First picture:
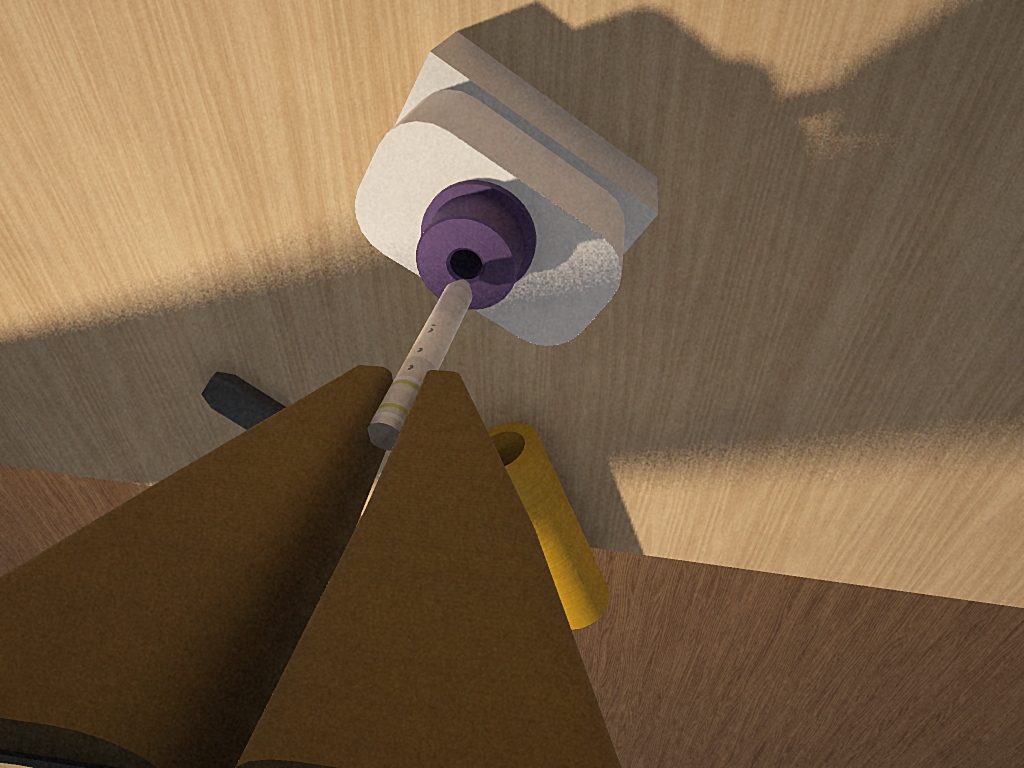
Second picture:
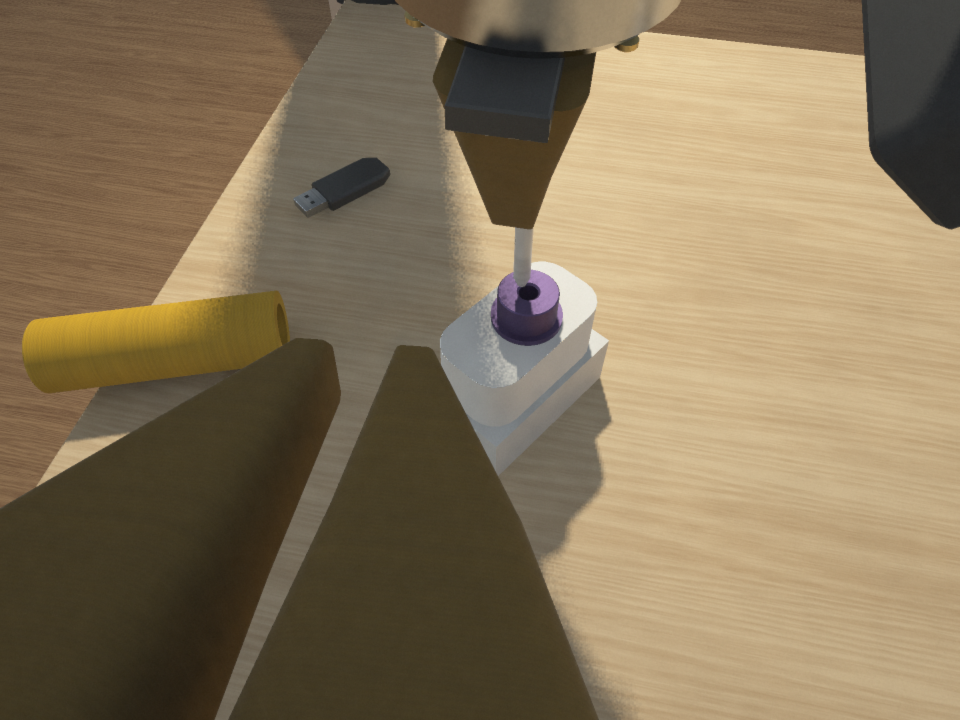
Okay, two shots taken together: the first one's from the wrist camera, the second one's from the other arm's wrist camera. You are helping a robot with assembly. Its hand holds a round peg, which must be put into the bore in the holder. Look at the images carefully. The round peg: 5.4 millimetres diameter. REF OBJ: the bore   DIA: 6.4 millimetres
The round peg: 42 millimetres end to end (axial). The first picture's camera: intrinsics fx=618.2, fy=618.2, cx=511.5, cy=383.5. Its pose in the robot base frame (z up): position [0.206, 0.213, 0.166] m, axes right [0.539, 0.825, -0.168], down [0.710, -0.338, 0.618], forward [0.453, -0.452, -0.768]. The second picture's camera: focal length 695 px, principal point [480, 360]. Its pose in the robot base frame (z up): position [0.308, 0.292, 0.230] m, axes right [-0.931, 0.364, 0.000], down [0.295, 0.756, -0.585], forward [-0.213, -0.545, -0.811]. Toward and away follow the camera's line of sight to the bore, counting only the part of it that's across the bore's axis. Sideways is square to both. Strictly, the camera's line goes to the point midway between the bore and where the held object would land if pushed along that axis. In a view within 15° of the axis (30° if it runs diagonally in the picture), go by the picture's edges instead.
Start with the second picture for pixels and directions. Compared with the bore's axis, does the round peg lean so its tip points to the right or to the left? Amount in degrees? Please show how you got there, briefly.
Tip at [521, 283]
20 mm back along its center line: [523, 235]
If it were straight, that would be at [524, 237]
The difference has a component of 1.0 px to the left
At about 3.39 px/mm, that's 1.0 / 3.39 = 0.3 mm
Its tail end leans asin(0.3 / 20) = 1° that way, so its tip points to the right
Answer: Right, 1 degree
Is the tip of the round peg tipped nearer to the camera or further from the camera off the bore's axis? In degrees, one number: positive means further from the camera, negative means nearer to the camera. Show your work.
Tip at [521, 283]
20 mm back along its center line: [523, 235]
If it were straight, that would be at [524, 237]
The difference has a component of 1.9 px further from the camera
At about 2.4 px/mm, that's 1.9 / 2.4 = 0.8 mm
Its tail end leans asin(0.8 / 20) = 2° that way, so its tip points nearer to the camera
Answer: -2
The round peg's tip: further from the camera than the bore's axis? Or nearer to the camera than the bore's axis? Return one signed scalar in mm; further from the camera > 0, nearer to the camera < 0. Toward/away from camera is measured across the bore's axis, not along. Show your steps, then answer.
The second picture: tip at [521, 283], bore at [528, 291]
The first picture: tip at [462, 285], bore at [465, 266]
Let g be the gap along the axis, d the offset away from the second picture's camera, and s the offset to the right in the second picture
s ≈ -2.5 mm
In the second picture it looks 2.3 mm out along the axis: 0.66 g + 0.75 d + 0.01 s = 2.3
In the first picture it looks 1.2 mm across the axis (right is positive): -0.85 d - 0.52 s = 1.2
Solving: g = 3.4 mm, d = 0.1 mm
Answer: 0.1
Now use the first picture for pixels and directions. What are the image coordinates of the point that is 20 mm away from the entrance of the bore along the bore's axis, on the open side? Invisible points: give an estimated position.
[438, 321]
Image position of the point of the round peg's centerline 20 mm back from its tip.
[431, 346]
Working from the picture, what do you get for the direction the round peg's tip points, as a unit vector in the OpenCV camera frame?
[0.20, -0.63, 0.75]
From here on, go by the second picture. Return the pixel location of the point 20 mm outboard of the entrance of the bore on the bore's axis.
[532, 246]
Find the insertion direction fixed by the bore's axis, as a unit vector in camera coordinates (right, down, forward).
[0.00, 0.58, 0.81]
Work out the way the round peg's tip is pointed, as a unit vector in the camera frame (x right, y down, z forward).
[0.01, 0.62, 0.79]
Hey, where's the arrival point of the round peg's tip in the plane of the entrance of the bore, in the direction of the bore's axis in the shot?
[521, 290]
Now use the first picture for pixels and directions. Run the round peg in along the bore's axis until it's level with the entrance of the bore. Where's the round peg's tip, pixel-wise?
[466, 277]
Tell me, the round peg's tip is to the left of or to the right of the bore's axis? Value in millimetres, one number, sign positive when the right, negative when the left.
1.2
